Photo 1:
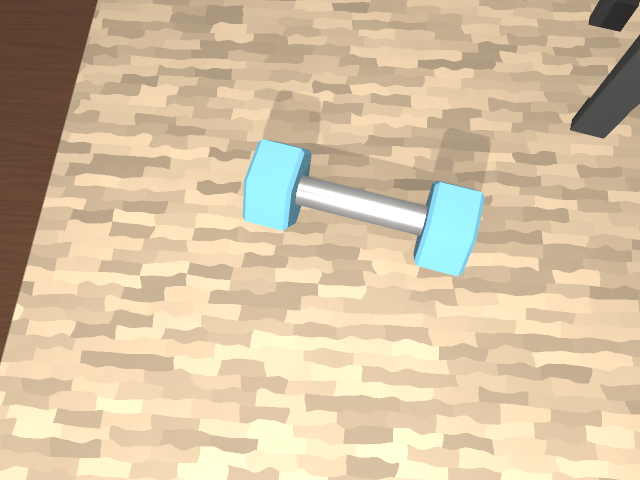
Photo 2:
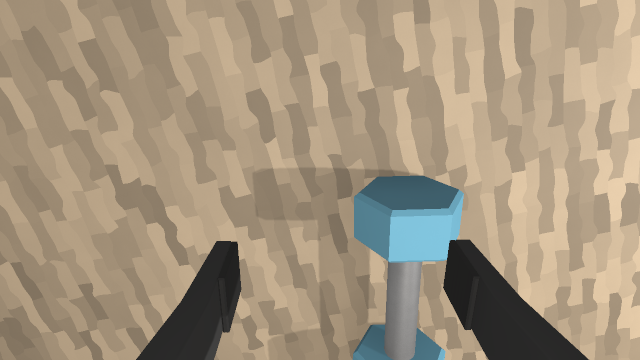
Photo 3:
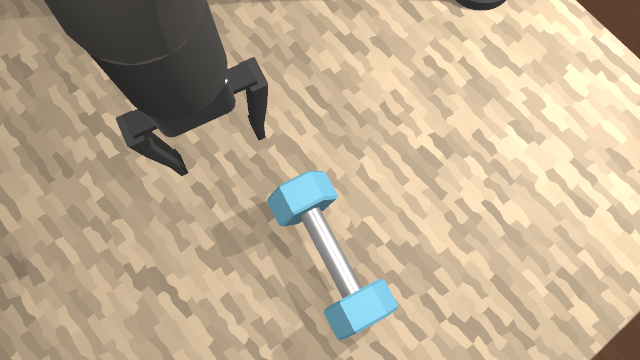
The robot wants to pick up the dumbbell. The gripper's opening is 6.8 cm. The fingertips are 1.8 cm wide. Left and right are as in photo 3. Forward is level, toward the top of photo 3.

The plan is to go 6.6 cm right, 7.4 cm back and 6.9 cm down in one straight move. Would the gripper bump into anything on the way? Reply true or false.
false
